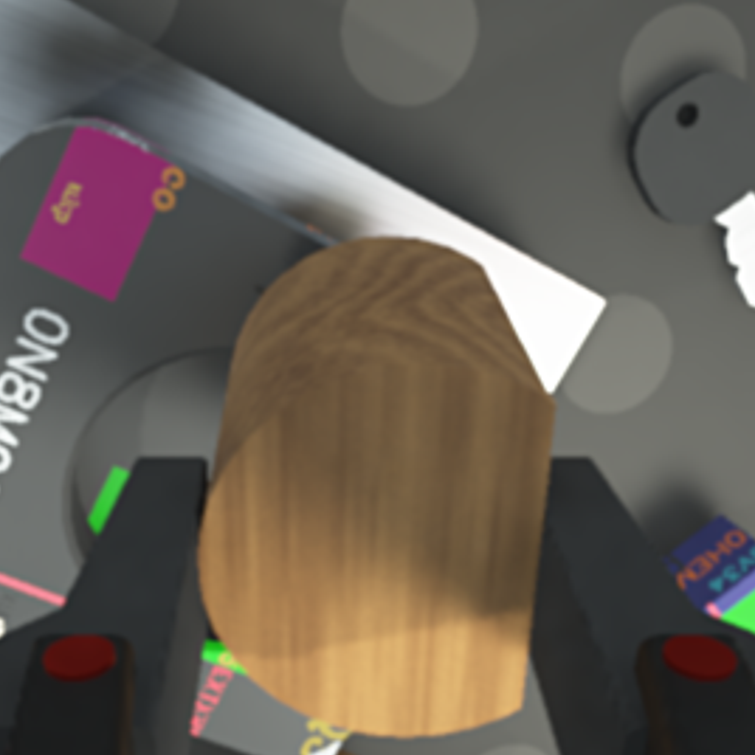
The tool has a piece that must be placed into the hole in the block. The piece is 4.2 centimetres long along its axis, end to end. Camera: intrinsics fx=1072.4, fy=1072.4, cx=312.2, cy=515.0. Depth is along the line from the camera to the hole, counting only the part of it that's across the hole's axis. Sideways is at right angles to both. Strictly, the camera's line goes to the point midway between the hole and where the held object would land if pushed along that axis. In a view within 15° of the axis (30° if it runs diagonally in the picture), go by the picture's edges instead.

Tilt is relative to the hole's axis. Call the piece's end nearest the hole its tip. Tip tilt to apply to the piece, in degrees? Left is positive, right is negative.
+11°
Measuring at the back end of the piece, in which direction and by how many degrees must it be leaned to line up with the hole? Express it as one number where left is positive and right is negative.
-11°
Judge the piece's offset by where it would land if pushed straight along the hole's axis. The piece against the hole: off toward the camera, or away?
toward the camera
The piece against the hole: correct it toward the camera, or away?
away
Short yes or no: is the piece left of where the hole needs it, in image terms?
No
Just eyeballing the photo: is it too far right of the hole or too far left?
It's too far right.
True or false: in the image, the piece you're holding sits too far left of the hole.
False
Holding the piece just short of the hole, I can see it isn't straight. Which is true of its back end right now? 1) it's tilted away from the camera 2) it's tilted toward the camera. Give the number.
1
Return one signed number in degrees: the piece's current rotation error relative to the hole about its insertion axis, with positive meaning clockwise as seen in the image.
-28
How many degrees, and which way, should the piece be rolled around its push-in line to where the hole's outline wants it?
28° clockwise.
